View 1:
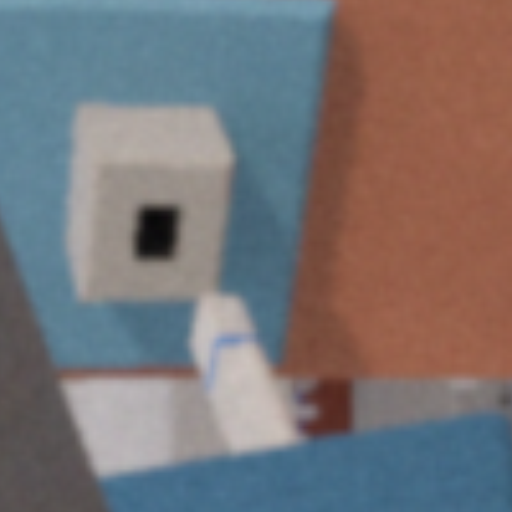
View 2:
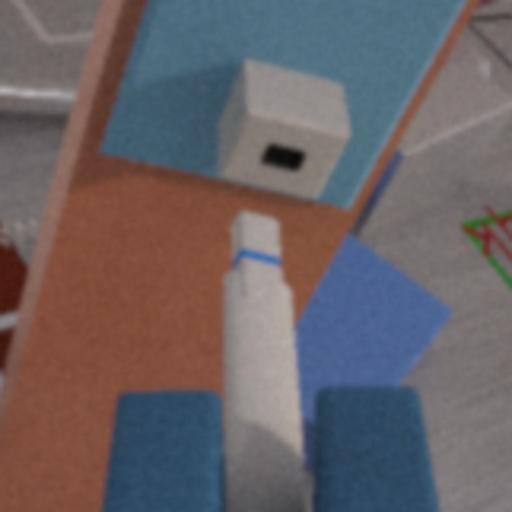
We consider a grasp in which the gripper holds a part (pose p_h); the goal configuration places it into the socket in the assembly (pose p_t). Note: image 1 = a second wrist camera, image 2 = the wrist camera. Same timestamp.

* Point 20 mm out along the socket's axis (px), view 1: [208, 389]
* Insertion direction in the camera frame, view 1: [-0.19, -0.64, 0.74]
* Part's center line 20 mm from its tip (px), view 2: [261, 384]
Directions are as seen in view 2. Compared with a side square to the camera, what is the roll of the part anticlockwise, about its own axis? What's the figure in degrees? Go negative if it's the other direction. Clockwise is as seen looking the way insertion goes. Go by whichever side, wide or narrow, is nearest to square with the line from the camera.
-23
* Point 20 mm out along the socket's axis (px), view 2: [295, 299]
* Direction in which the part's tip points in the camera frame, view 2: [-0.01, -0.86, 0.51]
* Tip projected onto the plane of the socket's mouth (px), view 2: [251, 172]
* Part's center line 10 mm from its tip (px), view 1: [248, 404]
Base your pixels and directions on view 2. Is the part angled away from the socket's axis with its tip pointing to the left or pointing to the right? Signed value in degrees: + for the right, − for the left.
0
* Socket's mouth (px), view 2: [283, 157]
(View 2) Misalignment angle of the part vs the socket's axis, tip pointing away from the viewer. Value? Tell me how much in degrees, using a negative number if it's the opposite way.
-1
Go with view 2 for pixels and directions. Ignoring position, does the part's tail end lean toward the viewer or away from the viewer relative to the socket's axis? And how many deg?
1° away
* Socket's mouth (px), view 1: [156, 232]
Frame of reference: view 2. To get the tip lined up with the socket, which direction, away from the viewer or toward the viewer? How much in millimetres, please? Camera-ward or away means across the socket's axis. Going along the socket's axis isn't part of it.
1.8 mm toward
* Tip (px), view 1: [215, 322]
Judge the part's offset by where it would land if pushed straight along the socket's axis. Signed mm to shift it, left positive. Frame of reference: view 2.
-3.4 mm
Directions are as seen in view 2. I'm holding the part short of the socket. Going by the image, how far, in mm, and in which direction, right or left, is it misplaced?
3.4 mm, left
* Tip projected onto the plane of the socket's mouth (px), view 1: [195, 265]
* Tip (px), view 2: [254, 224]
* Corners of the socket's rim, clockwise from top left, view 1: [136, 203], [182, 203], [176, 261], [131, 261]
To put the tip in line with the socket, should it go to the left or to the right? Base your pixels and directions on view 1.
Left
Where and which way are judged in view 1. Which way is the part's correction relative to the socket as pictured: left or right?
Left
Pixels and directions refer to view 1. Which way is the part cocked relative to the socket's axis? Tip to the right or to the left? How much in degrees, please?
1° left
